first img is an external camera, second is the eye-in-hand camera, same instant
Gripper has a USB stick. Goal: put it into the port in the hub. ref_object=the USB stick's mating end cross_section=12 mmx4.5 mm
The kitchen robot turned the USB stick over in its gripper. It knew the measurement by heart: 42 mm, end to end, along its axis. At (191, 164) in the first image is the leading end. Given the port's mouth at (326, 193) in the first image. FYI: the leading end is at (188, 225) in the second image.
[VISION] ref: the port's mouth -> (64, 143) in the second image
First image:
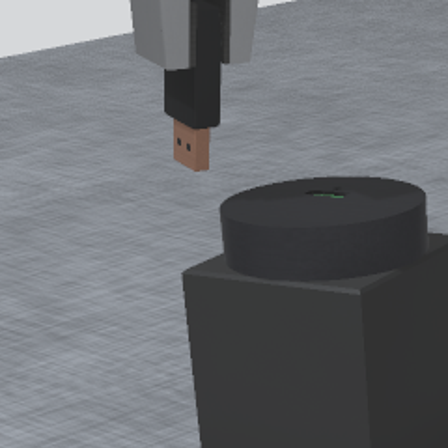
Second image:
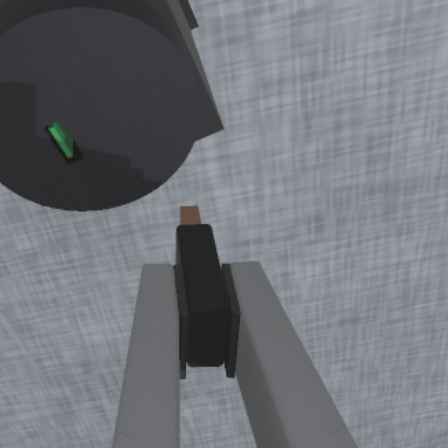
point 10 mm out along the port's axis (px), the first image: (324, 156)
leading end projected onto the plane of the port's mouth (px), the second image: (183, 201)
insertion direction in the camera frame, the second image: [-0.08, -0.65, 0.75]
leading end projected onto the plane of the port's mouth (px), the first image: (194, 201)
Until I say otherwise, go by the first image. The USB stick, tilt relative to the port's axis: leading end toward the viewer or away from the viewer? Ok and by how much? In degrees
away, 5.2°
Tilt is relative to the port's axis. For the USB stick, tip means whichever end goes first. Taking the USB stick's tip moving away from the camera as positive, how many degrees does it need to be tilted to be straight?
-5.2°
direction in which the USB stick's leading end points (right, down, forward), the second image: [-0.02, -0.54, 0.84]
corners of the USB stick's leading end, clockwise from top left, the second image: (180, 205), (198, 205), (196, 244), (179, 245)
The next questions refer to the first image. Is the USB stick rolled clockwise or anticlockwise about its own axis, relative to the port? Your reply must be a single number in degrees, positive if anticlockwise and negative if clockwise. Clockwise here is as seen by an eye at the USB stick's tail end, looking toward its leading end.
-24.3
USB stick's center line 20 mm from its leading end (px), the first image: (192, 89)
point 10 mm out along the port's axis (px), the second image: (64, 167)
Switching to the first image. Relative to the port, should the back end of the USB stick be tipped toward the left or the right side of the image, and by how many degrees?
Toward the left side, 7.1 degrees
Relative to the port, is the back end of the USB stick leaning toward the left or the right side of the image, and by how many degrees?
Toward the right side, 7.1 degrees
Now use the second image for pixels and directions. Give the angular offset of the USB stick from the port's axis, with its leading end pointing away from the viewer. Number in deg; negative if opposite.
8.3
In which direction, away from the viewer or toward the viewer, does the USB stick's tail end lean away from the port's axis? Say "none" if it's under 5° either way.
toward
